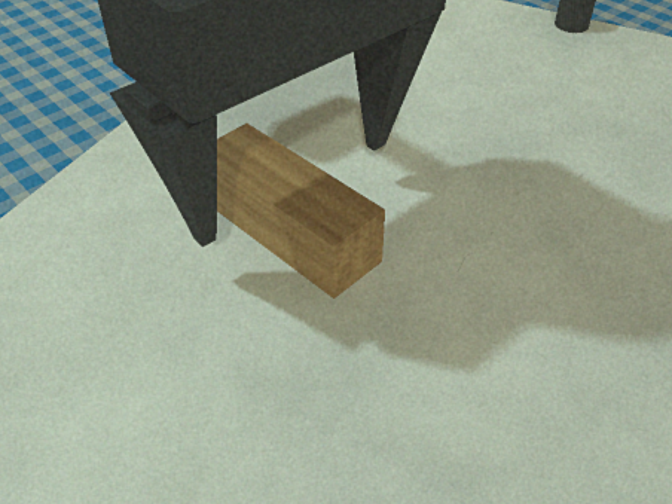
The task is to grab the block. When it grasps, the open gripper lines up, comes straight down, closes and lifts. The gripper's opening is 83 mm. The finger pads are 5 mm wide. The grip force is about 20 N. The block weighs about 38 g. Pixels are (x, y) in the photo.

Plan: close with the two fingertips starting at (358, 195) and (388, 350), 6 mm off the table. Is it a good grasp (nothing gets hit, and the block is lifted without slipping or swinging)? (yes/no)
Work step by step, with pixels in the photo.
Way in: clear.
The fingers overlap it by 23 mm from their tips.
They only catch its edge, so the first finger pushes it aside.
Answer: no
